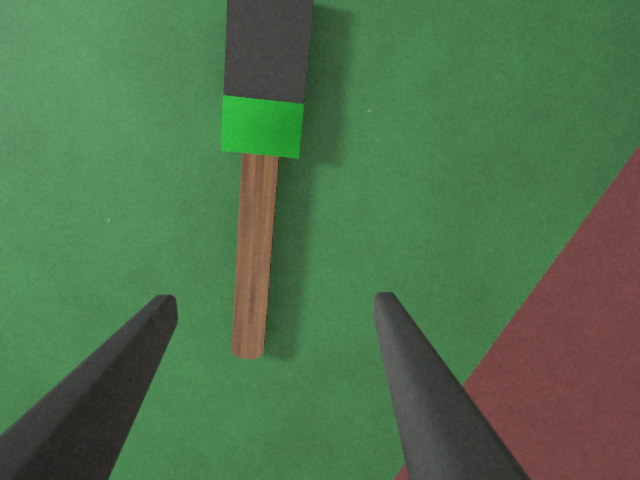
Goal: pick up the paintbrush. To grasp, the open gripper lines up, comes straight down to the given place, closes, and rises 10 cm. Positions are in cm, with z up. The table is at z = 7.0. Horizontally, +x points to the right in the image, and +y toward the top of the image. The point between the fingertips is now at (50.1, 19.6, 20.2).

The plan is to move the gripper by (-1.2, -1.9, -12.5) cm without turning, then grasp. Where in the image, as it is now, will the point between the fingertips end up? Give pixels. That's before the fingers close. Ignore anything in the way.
(270, 230)

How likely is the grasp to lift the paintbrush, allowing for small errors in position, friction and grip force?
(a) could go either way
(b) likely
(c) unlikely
b

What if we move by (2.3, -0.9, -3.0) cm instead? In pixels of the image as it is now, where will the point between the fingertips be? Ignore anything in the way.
(351, 291)

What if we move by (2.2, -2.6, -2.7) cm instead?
(347, 337)

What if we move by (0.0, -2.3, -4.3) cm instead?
(285, 309)

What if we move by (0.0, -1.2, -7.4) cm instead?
(288, 251)

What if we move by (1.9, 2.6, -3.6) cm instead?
(338, 186)

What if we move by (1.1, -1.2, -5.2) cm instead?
(314, 272)

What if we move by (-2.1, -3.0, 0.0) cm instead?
(208, 398)
